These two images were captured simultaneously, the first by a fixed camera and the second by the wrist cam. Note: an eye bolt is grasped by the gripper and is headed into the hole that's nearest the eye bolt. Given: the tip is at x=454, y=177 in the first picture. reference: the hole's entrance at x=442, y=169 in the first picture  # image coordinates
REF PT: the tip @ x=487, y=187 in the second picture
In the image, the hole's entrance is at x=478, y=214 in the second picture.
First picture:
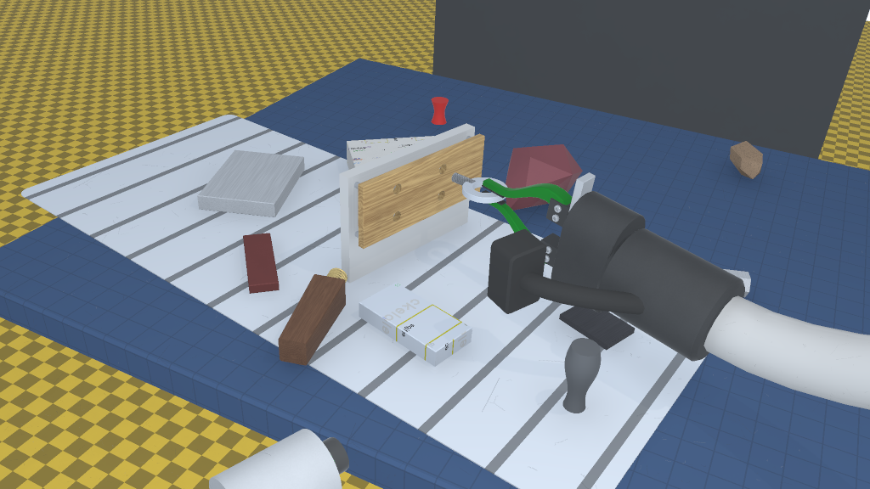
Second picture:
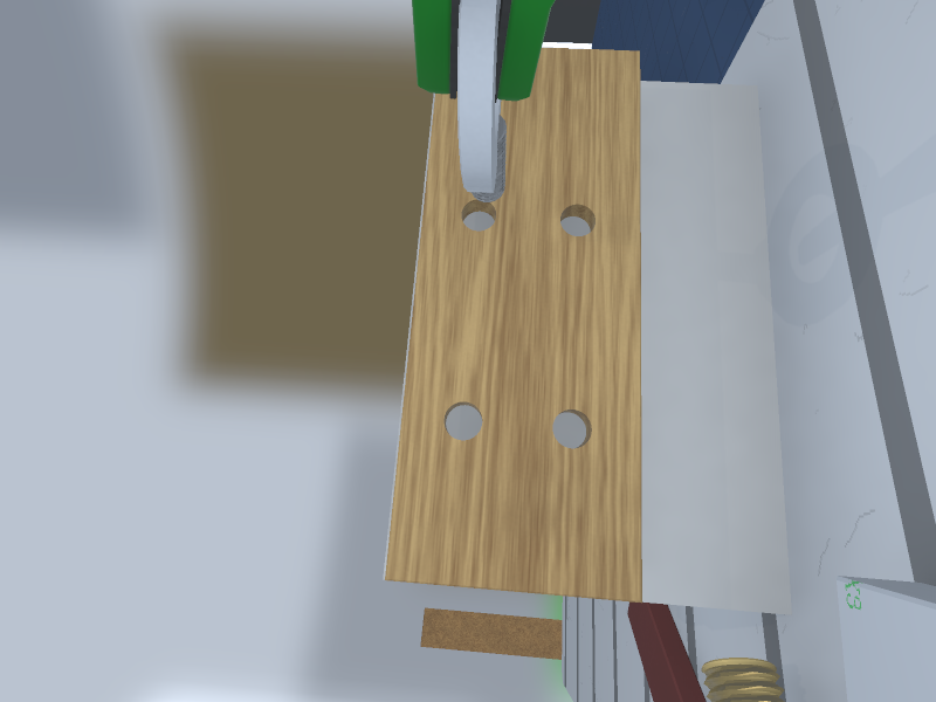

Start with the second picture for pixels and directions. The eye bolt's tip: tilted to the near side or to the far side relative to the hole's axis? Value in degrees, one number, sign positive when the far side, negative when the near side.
-1
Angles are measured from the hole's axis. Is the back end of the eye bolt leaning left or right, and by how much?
Left, 2°
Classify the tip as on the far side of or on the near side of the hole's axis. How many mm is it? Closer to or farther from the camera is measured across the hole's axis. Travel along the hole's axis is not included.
0 mm
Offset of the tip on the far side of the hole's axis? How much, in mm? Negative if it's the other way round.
0
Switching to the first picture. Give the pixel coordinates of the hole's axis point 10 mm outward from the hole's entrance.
x=451, y=173
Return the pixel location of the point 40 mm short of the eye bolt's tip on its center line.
x=493, y=193
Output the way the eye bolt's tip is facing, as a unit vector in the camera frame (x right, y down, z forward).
[-0.74, -0.36, 0.57]
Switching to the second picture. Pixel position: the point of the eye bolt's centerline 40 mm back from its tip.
x=482, y=35
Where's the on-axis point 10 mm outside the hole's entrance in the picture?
x=478, y=193
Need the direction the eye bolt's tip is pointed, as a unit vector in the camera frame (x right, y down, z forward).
[0.06, 0.25, 0.97]
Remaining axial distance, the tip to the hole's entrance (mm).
13 mm
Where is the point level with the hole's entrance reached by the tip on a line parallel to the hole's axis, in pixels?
x=487, y=216
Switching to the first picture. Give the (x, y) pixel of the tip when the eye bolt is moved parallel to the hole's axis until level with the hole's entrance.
x=442, y=171
